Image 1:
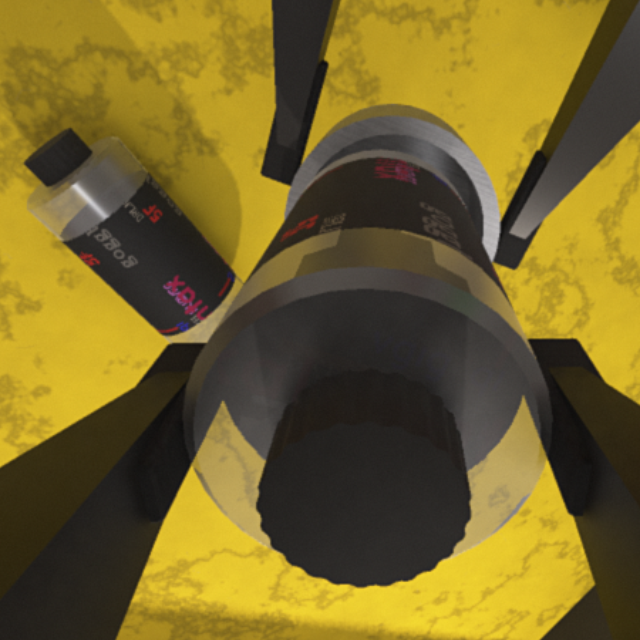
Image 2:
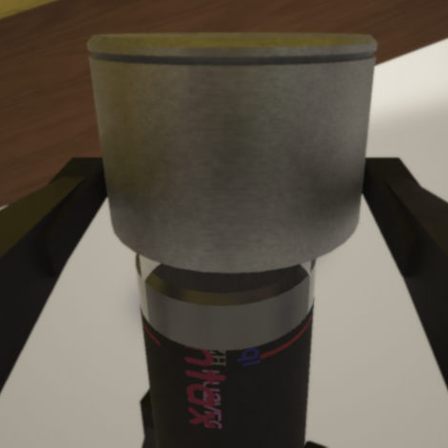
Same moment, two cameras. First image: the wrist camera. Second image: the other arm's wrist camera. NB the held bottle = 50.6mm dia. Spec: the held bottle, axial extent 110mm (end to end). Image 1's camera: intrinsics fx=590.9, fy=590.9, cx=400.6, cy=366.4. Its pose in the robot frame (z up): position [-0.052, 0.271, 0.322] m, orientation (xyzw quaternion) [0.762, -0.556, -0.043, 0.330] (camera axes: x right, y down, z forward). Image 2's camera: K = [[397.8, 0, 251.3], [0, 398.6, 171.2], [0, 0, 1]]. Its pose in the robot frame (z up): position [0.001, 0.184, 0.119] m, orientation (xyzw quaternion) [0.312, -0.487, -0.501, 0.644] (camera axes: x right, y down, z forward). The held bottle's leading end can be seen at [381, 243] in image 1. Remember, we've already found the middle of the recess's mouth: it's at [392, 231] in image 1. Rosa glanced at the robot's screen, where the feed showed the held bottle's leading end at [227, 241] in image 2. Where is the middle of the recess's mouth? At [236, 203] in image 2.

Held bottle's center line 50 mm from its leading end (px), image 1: [376, 312]
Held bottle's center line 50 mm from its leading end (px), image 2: [230, 376]
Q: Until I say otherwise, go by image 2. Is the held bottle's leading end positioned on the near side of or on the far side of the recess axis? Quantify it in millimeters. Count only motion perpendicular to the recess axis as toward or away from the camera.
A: Far side, 1.2 mm
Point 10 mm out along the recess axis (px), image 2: [237, 236]
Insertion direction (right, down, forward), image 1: [-0.01, -0.47, 0.88]
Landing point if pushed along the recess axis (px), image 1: [382, 231]
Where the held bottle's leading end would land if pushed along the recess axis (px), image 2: [226, 202]
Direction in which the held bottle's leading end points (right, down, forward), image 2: [0.00, -0.94, -0.34]
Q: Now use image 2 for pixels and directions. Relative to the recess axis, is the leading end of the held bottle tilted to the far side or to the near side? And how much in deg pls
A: 0 deg
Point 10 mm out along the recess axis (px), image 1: [392, 241]
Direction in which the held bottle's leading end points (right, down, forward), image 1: [-0.01, -0.47, 0.88]
